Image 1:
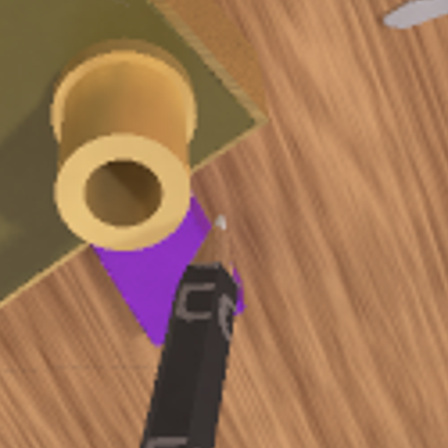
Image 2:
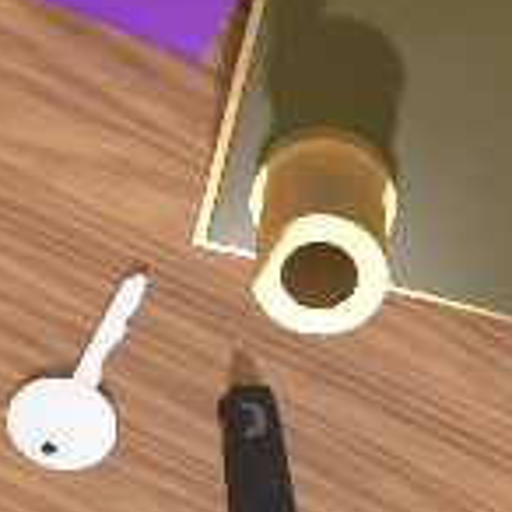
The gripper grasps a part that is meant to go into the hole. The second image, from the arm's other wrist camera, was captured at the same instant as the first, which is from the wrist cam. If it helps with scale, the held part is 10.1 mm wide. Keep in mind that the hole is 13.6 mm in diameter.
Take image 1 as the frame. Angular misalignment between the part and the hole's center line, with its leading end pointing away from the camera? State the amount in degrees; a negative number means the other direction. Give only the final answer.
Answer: 3
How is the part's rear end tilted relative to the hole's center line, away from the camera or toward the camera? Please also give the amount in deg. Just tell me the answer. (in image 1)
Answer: Toward, 3 deg
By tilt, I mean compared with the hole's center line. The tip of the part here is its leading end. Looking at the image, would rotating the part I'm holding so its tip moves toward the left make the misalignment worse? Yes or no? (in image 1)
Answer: No
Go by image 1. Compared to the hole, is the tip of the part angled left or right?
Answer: Right.
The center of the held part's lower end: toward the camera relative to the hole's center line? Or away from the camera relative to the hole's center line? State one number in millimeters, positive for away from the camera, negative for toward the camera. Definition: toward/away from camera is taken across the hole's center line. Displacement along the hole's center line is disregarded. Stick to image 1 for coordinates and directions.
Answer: 2
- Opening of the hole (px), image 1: (123, 193)
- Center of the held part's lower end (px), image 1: (220, 217)
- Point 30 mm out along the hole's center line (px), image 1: (122, 289)
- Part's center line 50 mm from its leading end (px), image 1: (188, 385)
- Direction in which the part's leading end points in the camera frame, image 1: [0.16, -0.67, 0.73]
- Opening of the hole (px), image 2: (319, 276)
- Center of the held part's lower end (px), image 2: (238, 341)
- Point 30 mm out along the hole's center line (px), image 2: (314, 365)
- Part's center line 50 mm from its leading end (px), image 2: (261, 501)
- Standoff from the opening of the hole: 7 mm
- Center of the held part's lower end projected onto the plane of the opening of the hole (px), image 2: (241, 321)
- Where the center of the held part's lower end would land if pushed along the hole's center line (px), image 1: (218, 197)
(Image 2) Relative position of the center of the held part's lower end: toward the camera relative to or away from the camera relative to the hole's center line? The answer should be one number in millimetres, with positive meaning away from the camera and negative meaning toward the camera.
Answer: 11
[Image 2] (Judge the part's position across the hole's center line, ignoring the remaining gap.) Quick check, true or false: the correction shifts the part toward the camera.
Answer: True
